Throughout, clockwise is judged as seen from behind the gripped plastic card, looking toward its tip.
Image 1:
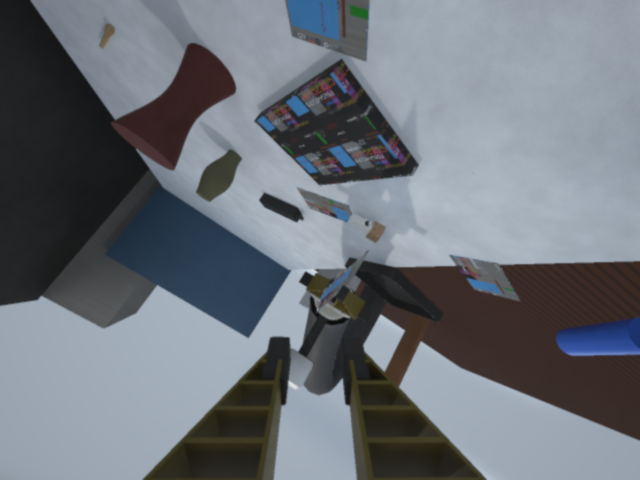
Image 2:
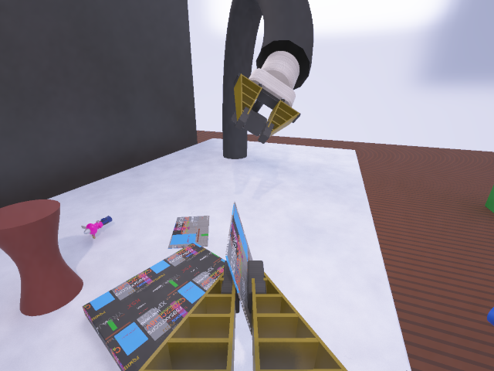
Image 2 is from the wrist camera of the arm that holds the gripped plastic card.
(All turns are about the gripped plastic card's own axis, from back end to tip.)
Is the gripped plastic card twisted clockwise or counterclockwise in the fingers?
counterclockwise
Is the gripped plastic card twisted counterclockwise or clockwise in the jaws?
counterclockwise
